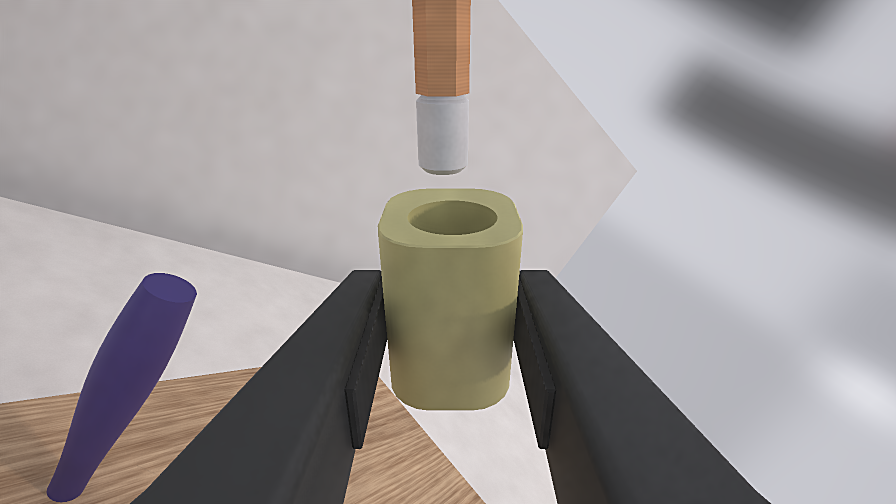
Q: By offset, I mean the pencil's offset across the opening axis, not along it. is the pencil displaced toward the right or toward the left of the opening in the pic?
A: toward the left

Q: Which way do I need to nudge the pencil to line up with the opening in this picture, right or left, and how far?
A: Right, 2 mm

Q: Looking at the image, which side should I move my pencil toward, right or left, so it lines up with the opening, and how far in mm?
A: Right, 2 mm

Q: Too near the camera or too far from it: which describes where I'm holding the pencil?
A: Too far from it.
